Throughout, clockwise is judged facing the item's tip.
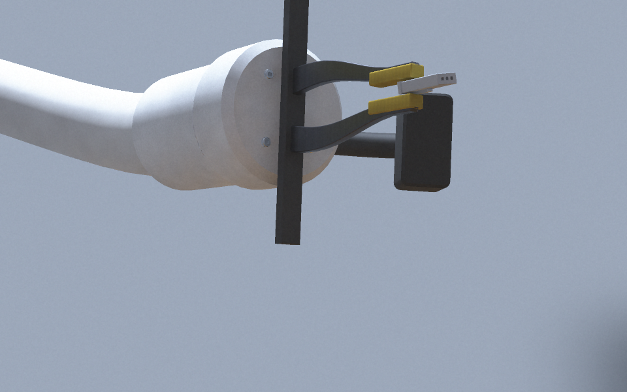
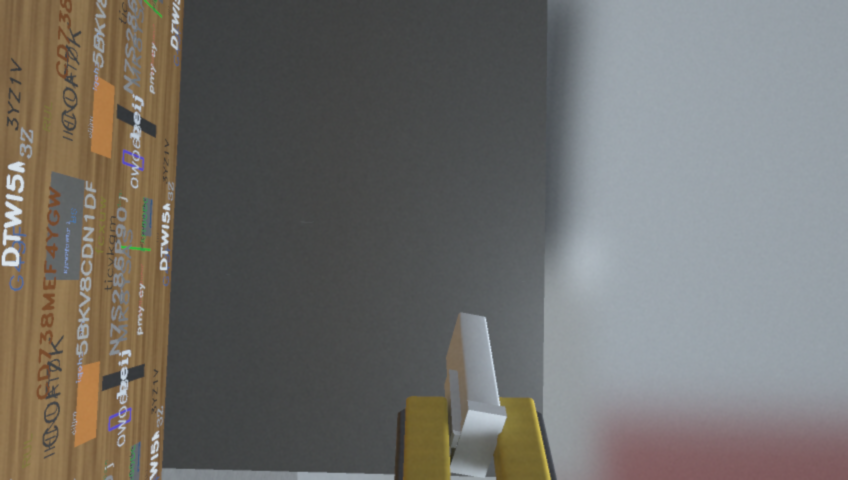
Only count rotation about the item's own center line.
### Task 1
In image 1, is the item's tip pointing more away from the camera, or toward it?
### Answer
toward

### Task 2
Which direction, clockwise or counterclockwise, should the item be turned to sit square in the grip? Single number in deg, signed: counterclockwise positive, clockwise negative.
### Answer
-11.6
